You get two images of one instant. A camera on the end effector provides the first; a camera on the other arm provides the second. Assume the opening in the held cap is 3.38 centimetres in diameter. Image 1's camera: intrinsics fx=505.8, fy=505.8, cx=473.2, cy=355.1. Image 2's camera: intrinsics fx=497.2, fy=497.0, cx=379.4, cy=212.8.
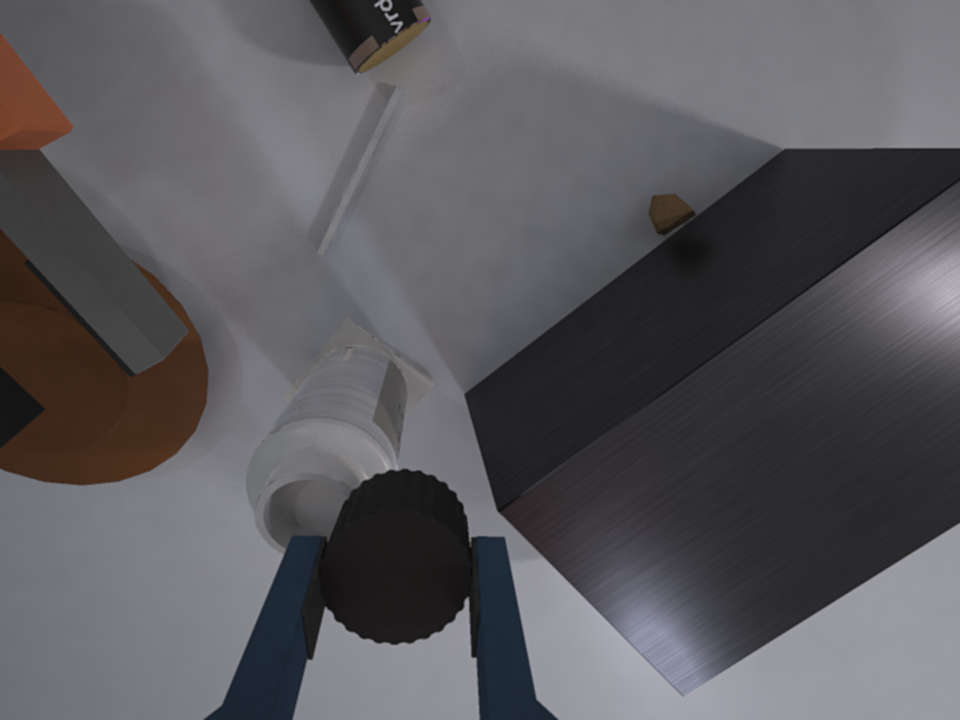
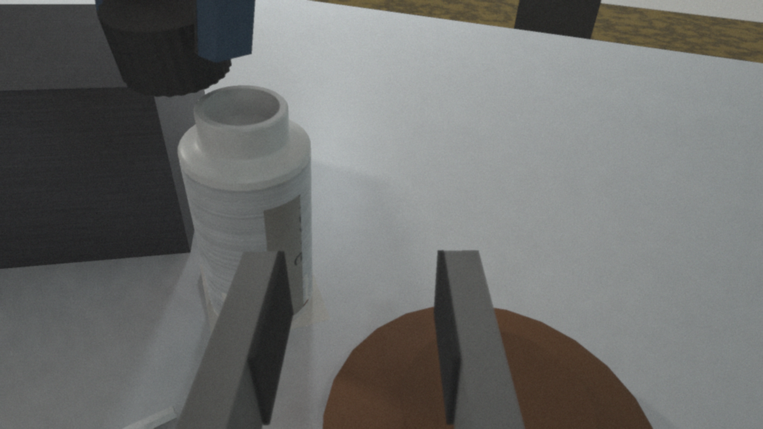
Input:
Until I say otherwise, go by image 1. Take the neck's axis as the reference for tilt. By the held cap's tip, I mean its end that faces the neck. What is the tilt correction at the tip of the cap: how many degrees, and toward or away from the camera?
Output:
6° toward the camera
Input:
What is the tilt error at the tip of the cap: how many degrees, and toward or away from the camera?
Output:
6° away from the camera
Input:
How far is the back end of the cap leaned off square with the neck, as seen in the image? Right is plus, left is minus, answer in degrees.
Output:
-2°
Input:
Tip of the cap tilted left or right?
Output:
Right
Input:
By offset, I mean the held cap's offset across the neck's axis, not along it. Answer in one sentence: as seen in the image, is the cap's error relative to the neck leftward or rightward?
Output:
Its error is rightward.
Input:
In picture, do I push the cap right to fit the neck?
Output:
No
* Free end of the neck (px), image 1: (309, 518)
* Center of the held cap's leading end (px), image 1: (403, 529)
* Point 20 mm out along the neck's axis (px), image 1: (290, 566)
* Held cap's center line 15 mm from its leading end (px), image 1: (398, 560)
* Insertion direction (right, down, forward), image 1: [-0.07, -0.31, 0.95]
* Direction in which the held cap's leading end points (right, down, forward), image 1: [-0.06, -0.20, 0.98]
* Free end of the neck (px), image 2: (241, 105)
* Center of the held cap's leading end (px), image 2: (178, 67)
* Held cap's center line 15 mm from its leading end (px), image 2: (166, 26)
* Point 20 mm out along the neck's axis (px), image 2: (235, 50)
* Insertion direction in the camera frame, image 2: [-0.08, 0.75, 0.65]
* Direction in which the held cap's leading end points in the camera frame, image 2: [-0.03, 0.68, 0.73]
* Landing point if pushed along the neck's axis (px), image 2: (181, 82)
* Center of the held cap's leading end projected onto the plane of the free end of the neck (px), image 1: (404, 516)
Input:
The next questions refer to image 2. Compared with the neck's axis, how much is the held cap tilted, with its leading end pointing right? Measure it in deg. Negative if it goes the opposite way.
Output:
+5
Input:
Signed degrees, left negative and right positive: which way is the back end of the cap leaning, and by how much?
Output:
-5°
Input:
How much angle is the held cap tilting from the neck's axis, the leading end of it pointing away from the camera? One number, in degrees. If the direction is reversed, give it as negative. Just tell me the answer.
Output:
+5
